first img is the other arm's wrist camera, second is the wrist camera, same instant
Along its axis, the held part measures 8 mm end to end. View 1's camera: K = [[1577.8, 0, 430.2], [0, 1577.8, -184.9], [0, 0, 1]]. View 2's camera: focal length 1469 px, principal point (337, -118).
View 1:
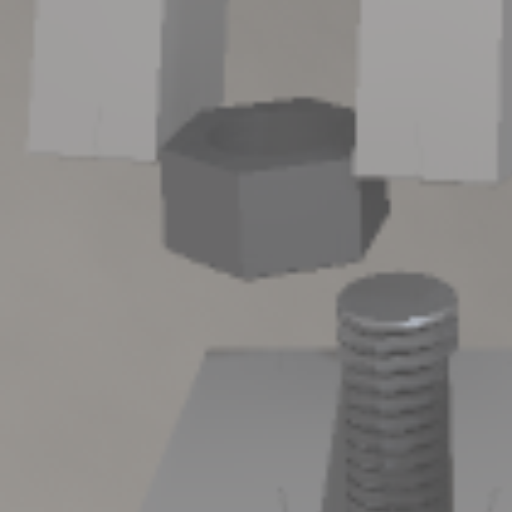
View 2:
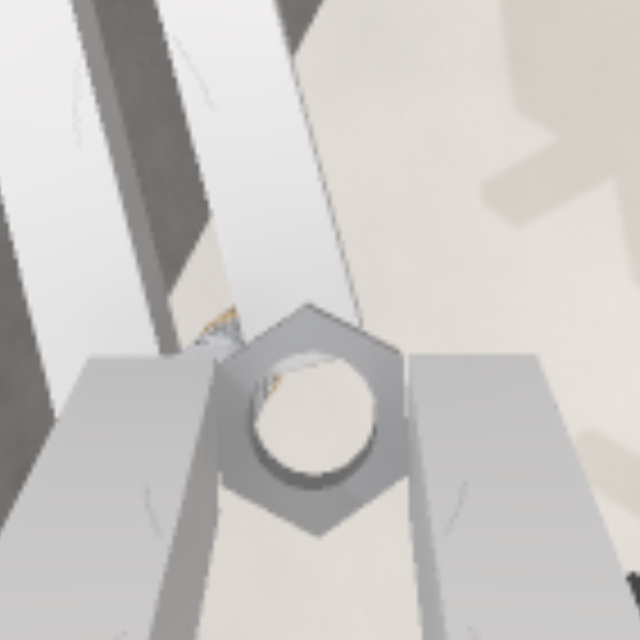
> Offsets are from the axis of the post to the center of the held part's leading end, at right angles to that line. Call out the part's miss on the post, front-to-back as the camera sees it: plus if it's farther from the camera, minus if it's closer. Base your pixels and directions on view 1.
+4 mm

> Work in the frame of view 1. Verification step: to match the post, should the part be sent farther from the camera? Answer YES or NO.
NO

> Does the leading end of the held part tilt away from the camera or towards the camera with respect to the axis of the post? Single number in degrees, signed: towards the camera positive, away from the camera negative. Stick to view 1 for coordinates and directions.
0

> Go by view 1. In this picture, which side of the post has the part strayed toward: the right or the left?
It has strayed toward the left.

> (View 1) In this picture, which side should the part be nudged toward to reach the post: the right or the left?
It should be nudged toward the right.
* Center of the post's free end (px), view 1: (396, 295)
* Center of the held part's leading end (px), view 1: (279, 234)
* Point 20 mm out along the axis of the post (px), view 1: (388, 50)
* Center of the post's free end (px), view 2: (208, 397)
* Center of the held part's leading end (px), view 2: (314, 408)
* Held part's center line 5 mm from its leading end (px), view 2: (313, 415)
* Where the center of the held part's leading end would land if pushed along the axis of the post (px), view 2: (315, 403)
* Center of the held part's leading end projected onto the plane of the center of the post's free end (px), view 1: (281, 282)

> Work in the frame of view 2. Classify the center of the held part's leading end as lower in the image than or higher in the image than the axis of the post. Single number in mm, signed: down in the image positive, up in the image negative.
1
